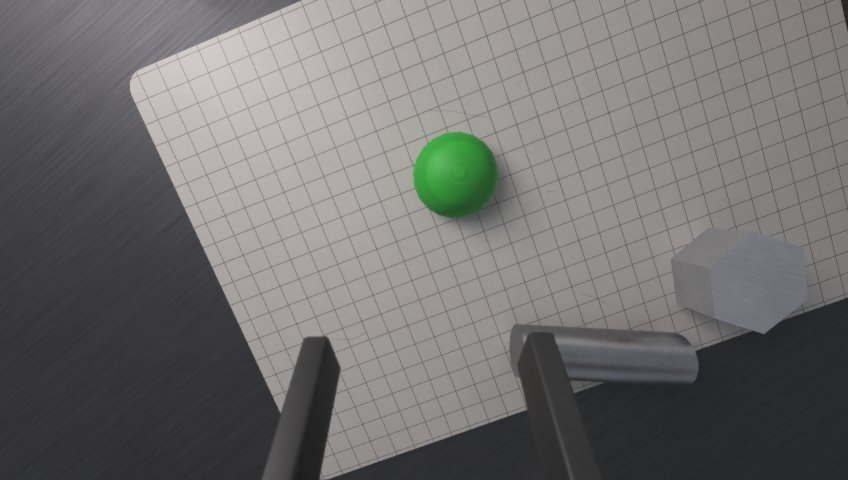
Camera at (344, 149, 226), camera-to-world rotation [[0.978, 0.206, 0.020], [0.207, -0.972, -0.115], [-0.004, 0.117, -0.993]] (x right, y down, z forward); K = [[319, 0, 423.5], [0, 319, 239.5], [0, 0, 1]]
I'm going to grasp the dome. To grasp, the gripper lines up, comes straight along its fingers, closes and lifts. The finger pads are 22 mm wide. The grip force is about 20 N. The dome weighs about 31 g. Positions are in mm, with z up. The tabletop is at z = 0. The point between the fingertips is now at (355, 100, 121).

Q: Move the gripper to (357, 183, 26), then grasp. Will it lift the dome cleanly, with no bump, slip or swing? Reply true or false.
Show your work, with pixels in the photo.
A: Open fingertips: (405, 154) and (510, 151)
Their height above the table: 26 mm
Way in: clear.
The fingers overlap it by 12 mm from their tips.
They meet a corner or a slope.
That's too steep for friction to hold.
Answer: false

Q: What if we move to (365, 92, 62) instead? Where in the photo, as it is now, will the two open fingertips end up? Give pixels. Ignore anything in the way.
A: (381, 318) and (502, 315)

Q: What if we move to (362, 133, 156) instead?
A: (349, 293) and (633, 288)
